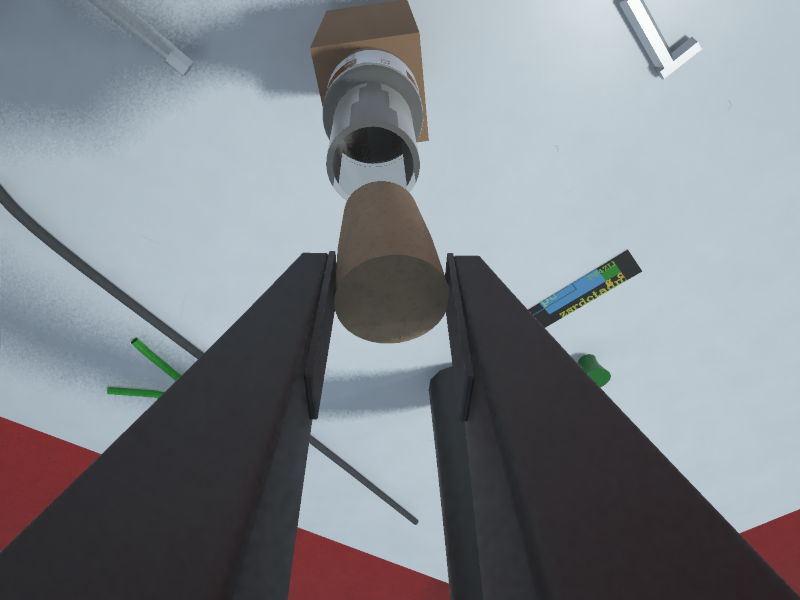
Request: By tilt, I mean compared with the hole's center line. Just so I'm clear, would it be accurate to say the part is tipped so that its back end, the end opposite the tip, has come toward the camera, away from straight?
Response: No

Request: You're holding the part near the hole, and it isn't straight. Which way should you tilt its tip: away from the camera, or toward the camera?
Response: away

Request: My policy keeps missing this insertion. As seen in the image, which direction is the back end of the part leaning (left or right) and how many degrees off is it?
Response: Right, 3 degrees

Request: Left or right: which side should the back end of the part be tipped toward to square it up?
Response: Left

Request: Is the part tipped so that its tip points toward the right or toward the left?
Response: Its tip points toward the left.

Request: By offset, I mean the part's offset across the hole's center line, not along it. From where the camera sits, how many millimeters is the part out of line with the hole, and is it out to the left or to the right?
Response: 1.8 mm, to the right

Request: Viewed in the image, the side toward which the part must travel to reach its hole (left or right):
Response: Left

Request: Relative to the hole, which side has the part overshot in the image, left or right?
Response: Right

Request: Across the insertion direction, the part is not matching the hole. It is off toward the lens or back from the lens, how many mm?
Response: Back from the lens, 3.7 mm.
